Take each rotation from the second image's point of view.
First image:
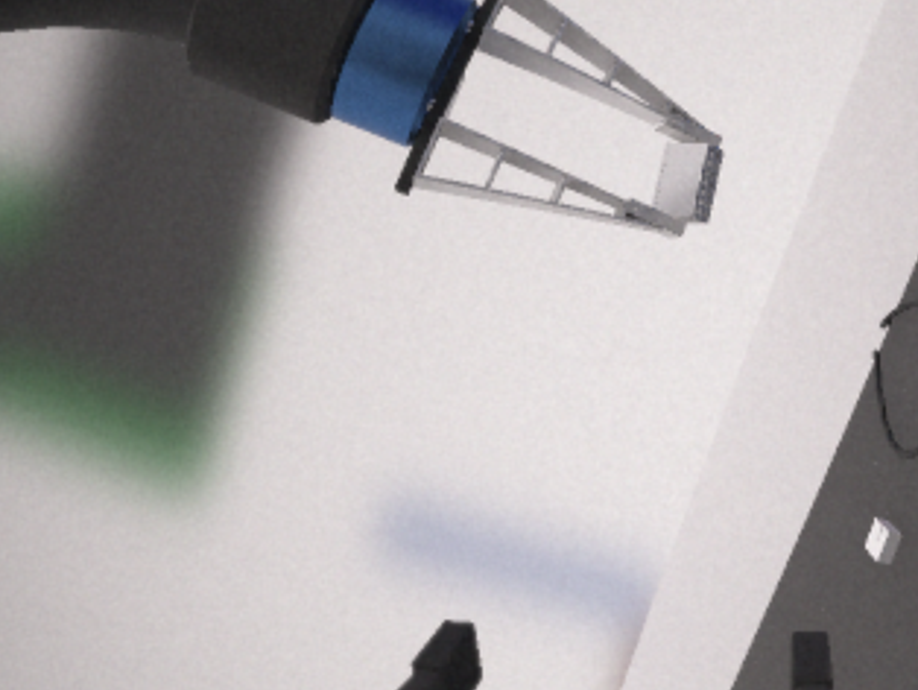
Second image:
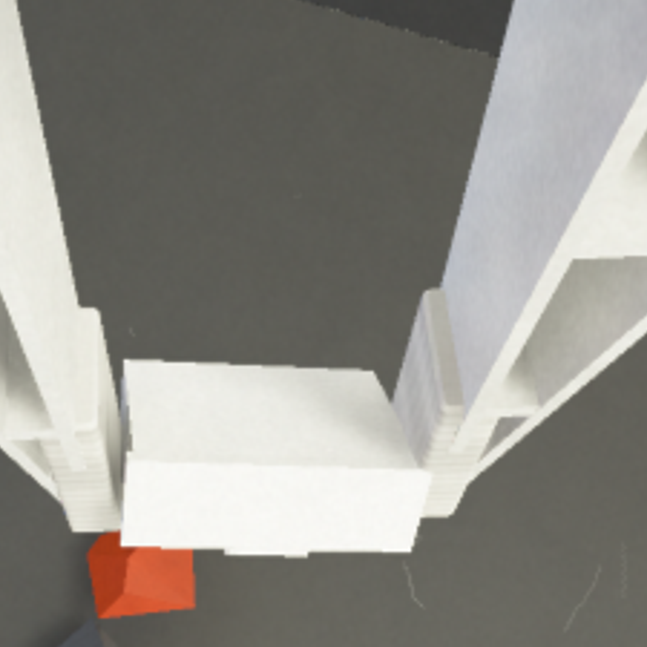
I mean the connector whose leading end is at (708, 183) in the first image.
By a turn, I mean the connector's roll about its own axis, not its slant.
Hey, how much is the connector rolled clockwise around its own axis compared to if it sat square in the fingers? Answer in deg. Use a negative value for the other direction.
9

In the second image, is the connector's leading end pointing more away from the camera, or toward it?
Away

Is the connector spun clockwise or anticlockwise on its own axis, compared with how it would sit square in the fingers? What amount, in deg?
Clockwise, 9°

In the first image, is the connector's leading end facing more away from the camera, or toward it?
Toward
